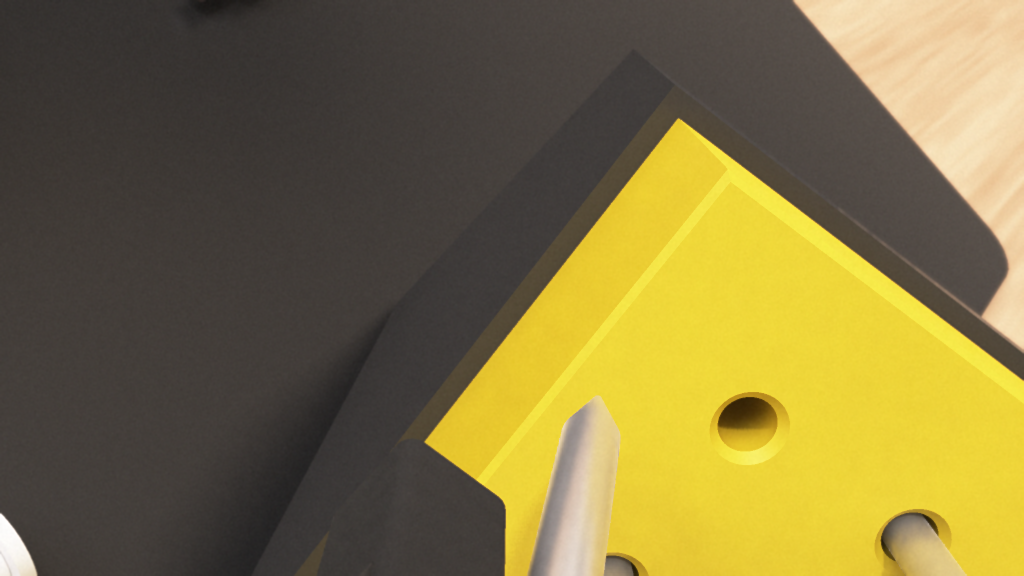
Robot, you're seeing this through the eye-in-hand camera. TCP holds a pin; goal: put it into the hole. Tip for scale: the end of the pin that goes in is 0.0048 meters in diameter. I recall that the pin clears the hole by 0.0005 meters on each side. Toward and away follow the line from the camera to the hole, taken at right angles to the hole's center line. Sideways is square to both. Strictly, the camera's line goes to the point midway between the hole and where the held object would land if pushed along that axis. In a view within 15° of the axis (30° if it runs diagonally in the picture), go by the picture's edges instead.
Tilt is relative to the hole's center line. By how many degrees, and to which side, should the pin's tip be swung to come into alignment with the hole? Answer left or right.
10 degrees, left

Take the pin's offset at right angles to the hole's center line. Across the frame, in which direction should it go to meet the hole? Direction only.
right

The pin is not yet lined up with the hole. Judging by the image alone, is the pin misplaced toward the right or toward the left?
Toward the left

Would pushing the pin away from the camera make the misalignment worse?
No
